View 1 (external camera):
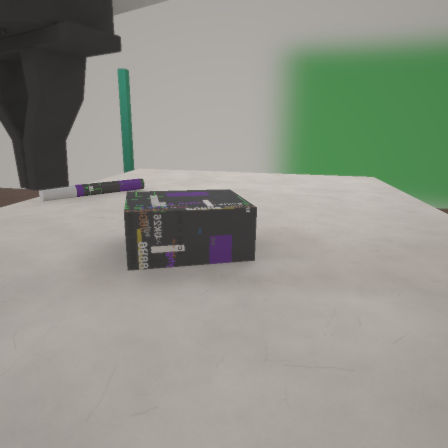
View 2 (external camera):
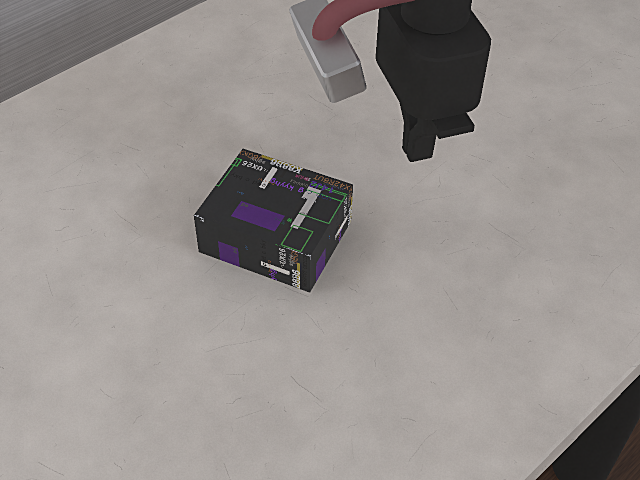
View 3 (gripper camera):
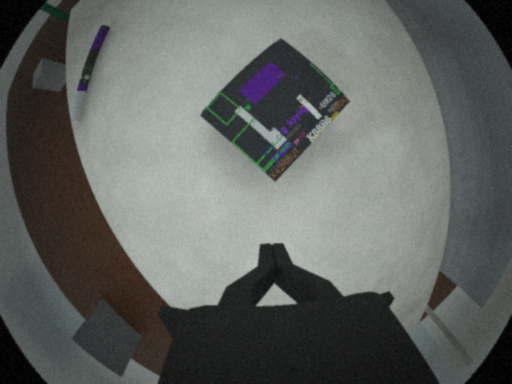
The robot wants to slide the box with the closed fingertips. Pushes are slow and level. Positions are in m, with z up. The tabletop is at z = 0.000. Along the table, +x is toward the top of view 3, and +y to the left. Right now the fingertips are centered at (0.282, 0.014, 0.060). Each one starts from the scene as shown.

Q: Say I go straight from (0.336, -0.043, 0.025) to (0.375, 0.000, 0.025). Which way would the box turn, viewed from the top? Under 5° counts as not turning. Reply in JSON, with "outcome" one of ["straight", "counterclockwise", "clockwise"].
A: {"outcome": "straight"}

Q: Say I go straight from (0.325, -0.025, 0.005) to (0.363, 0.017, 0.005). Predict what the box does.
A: It slides, and turns clockwise by about 35° (seen from above).

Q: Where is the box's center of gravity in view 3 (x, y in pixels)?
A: (275, 108)

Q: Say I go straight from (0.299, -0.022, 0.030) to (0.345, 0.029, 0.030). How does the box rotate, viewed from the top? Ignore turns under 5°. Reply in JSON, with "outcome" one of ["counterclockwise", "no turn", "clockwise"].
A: {"outcome": "clockwise"}

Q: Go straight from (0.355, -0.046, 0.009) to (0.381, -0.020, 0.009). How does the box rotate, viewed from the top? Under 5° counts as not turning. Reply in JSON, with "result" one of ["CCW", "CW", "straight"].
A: {"result": "CCW"}

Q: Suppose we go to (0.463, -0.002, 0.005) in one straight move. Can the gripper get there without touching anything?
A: No.
